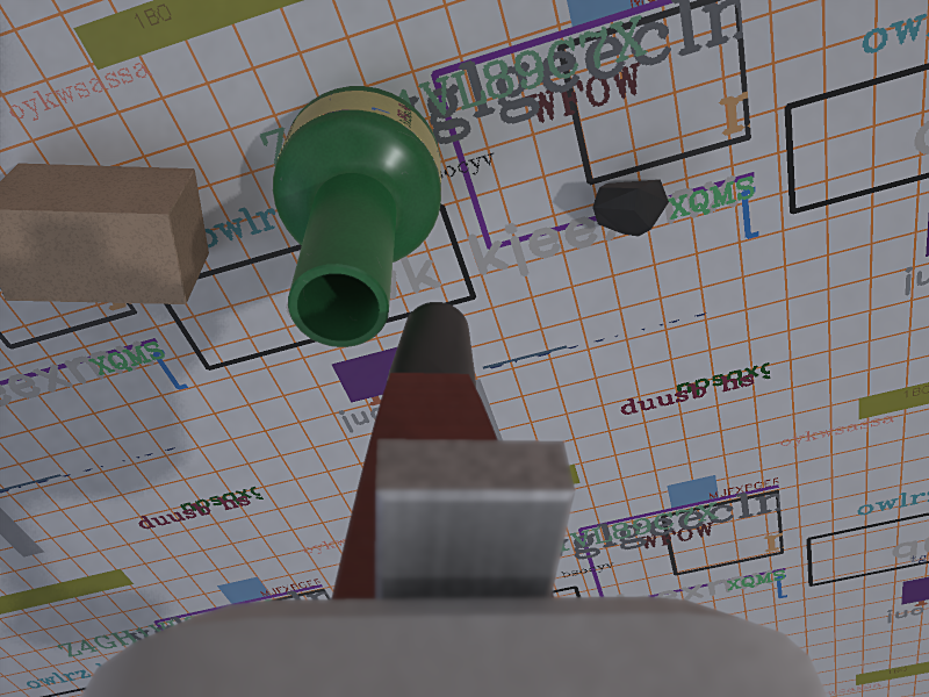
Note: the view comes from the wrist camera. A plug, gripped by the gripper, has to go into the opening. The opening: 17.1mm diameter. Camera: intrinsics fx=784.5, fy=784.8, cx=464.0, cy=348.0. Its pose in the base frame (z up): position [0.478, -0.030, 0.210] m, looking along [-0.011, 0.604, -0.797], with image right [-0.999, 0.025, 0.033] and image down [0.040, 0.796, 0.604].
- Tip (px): [436, 330]
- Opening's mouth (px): [338, 308]
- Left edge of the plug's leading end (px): [404, 327]
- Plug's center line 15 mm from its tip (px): [433, 366]
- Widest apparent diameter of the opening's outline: 83 px
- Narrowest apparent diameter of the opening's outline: 67 px
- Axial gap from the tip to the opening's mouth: 1.2 mm
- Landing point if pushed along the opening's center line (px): [436, 327]
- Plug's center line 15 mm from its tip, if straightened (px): [437, 375]
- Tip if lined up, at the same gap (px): [337, 311]

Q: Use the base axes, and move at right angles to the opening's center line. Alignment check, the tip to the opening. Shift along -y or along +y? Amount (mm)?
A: -y, 5.9 mm

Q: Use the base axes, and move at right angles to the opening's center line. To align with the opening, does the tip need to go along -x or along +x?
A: +x

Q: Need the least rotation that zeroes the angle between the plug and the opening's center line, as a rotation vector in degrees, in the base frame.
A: [-9, -2, 0]

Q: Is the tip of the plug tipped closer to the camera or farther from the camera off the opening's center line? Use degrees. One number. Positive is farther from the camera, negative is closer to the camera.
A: +8

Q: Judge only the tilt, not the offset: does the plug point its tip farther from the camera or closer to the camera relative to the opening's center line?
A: Farther

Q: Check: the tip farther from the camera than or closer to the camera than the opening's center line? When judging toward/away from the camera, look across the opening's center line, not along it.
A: Farther

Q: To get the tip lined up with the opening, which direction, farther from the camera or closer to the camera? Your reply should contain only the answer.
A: Closer

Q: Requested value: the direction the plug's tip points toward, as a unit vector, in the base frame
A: [-0.04, 0.15, -0.99]

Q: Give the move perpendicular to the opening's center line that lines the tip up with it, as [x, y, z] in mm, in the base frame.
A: [20.3, -5.9, 0.0]

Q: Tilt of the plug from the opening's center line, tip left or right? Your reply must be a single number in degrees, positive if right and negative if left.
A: +4

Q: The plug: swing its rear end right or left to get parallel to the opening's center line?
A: Right

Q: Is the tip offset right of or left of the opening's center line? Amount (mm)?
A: Right, 21.0 mm

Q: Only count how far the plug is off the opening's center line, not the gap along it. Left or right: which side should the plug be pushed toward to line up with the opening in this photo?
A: left
